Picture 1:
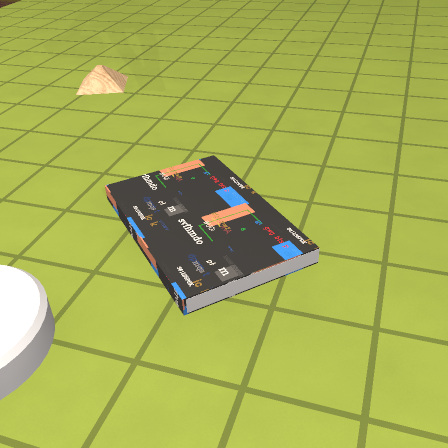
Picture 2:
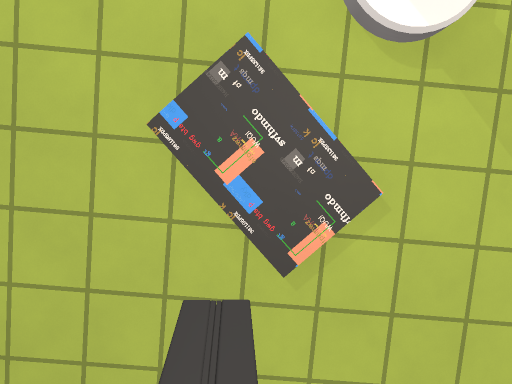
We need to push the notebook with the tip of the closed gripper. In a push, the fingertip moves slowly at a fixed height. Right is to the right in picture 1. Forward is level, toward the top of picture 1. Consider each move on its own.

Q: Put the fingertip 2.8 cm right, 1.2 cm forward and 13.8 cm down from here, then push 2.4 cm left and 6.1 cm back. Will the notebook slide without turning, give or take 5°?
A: No

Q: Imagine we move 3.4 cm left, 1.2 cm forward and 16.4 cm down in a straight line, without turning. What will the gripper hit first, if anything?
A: The notebook

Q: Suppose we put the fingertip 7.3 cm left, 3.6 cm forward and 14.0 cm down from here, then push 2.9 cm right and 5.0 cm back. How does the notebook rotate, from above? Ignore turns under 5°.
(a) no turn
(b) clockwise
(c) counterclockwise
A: a

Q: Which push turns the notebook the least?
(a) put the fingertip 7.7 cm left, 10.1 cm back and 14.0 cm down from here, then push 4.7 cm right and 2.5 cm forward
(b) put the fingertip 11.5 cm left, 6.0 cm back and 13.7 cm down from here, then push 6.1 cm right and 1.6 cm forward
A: (b)

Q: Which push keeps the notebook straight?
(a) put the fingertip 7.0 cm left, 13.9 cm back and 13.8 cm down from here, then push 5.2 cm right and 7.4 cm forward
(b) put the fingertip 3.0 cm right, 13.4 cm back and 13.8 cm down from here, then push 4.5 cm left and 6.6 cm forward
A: (b)

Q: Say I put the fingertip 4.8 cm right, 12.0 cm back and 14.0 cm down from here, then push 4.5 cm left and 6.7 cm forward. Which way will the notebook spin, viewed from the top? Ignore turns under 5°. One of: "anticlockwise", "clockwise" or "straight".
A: anticlockwise

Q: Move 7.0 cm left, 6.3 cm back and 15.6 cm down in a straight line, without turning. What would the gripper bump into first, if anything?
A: The notebook

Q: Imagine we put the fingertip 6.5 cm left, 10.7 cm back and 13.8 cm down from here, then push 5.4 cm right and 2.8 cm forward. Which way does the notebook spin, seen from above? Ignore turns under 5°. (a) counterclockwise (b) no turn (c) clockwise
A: a

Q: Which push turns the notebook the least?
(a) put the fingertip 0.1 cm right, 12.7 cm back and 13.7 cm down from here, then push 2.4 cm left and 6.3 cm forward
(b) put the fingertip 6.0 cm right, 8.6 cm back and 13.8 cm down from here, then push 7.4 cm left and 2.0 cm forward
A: (a)
